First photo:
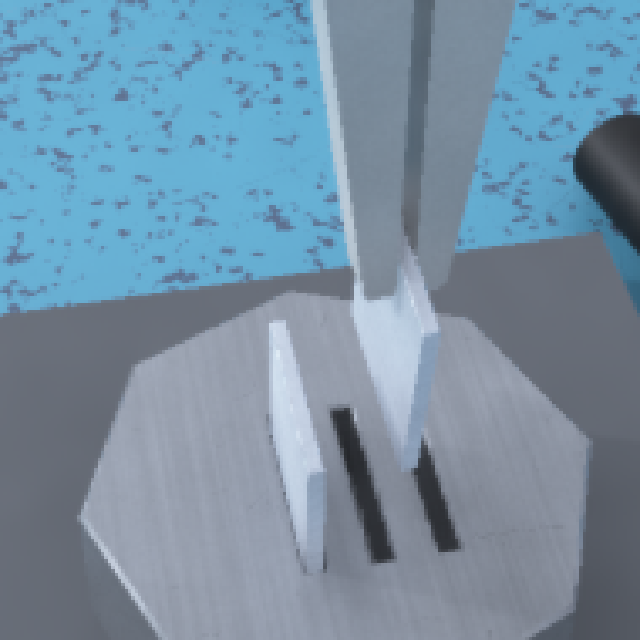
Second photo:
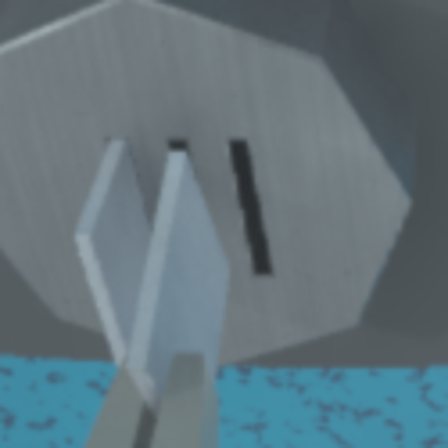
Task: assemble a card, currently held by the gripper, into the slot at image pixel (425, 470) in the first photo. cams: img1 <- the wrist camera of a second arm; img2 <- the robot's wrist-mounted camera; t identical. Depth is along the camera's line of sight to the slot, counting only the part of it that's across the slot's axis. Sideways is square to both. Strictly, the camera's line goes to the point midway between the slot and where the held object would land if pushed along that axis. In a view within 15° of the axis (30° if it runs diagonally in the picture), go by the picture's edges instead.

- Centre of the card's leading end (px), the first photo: (382, 388)
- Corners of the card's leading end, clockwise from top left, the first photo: (351, 313), (366, 311), (416, 469), (400, 472)
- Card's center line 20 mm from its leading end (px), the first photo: (394, 303)
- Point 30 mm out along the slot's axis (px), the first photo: (436, 313)
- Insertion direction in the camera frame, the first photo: [0.04, 0.76, 0.65]
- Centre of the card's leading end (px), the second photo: (201, 212)
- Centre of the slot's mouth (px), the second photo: (250, 211)
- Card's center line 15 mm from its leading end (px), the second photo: (185, 306)
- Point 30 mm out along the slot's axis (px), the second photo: (216, 372)
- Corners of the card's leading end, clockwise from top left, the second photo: (170, 150), (186, 150), (230, 268), (215, 268)
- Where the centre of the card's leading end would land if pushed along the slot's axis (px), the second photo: (212, 170)
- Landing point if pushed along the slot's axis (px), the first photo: (380, 431)
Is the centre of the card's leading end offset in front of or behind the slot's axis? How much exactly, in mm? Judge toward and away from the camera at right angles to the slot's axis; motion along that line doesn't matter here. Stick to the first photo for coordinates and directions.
5.7 mm behind
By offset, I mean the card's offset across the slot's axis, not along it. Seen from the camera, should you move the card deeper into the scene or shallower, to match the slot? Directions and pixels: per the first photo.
Shallower
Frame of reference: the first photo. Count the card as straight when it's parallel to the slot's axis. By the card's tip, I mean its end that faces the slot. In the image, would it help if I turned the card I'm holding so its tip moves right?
Yes
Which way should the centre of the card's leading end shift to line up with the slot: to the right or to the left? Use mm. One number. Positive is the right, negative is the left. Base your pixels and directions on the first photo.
6.1
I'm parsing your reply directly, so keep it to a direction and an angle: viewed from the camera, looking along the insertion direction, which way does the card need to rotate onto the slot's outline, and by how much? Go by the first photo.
clockwise 2.6°
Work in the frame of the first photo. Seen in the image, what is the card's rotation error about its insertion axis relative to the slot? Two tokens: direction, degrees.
anticlockwise 2.6
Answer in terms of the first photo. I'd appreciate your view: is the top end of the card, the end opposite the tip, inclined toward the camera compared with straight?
Yes
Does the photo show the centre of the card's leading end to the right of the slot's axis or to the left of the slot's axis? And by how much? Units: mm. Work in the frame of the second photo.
6.4 mm left
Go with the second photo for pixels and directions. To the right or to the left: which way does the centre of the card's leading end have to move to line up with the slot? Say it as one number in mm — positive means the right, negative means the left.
6.4
